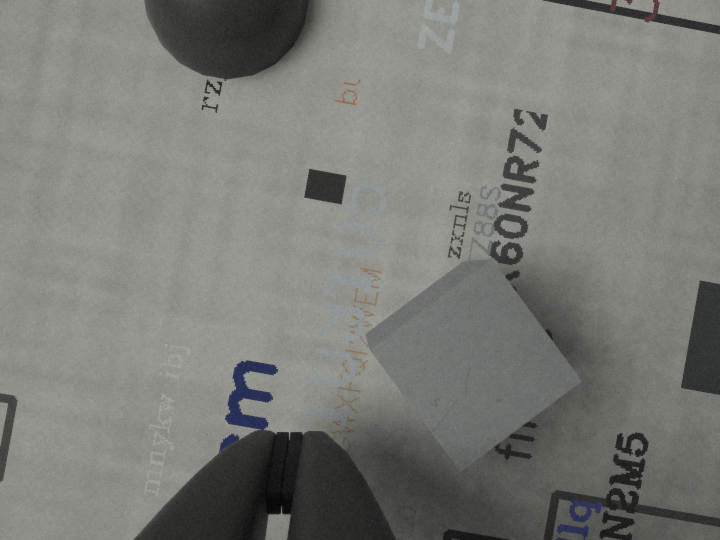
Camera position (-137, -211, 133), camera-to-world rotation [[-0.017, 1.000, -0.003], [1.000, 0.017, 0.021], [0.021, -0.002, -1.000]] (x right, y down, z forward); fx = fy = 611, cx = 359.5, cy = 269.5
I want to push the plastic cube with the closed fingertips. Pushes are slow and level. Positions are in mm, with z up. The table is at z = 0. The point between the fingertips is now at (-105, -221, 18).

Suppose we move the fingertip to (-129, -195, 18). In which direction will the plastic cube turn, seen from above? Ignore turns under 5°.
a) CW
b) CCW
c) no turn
a
